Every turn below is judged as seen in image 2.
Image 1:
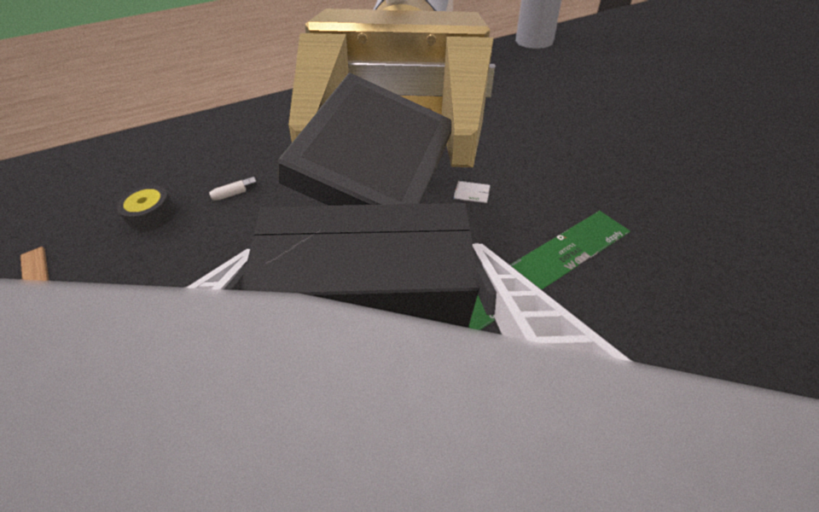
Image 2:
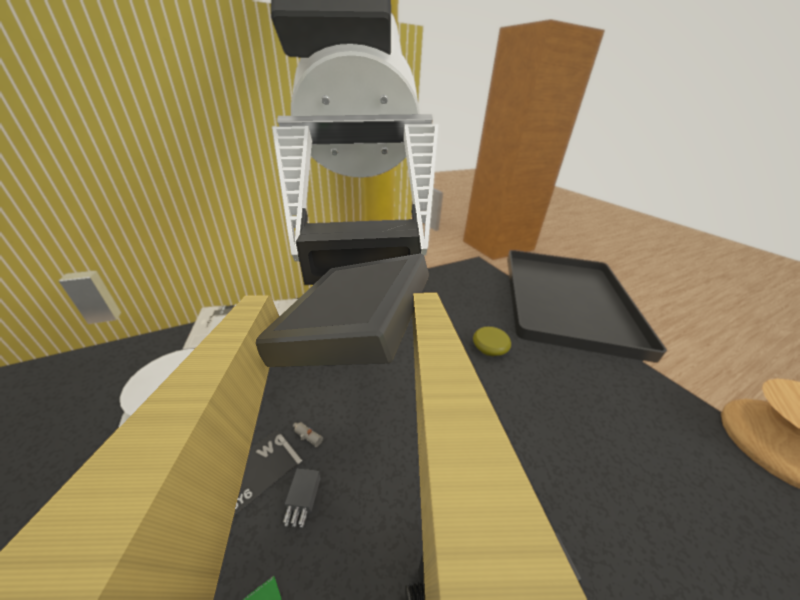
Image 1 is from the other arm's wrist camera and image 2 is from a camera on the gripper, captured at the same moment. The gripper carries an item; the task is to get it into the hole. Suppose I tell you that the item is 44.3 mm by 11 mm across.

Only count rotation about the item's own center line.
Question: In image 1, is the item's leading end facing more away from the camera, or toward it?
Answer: toward
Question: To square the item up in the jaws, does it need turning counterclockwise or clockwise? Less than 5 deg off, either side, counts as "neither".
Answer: clockwise
